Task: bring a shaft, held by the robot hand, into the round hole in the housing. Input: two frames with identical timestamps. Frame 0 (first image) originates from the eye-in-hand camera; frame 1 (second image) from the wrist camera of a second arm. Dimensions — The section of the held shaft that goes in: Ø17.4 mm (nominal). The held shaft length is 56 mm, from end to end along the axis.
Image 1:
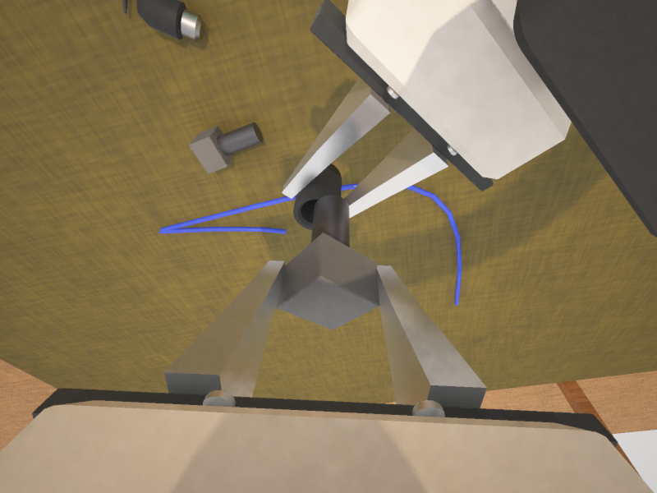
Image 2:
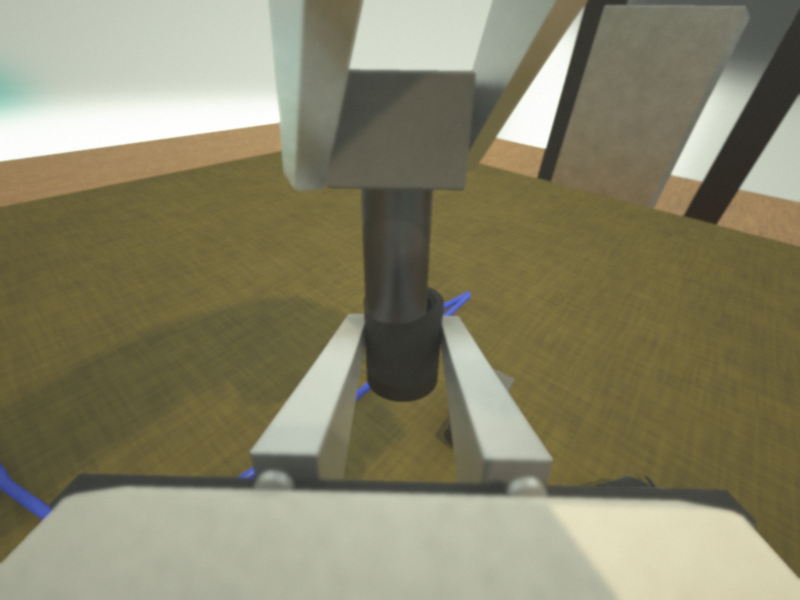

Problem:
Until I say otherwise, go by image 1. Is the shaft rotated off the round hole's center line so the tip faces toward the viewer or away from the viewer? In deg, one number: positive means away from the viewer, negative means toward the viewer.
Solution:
0
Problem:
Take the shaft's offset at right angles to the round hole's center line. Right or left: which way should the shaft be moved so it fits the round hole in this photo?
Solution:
left
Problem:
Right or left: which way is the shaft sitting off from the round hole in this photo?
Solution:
right
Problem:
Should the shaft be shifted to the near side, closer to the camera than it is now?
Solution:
No
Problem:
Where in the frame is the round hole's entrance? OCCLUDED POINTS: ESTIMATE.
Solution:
(317, 214)
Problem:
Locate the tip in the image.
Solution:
(331, 208)
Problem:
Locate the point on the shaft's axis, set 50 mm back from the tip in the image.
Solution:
(327, 294)
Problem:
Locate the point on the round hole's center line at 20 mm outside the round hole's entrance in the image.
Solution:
(314, 242)
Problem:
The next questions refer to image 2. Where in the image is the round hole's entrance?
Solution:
(403, 299)
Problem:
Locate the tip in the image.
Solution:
(396, 307)
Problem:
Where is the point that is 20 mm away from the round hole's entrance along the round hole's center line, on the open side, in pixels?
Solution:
(405, 237)
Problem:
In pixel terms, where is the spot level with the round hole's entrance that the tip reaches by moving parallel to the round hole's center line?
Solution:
(395, 315)
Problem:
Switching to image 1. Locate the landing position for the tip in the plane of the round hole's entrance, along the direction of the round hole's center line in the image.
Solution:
(332, 205)
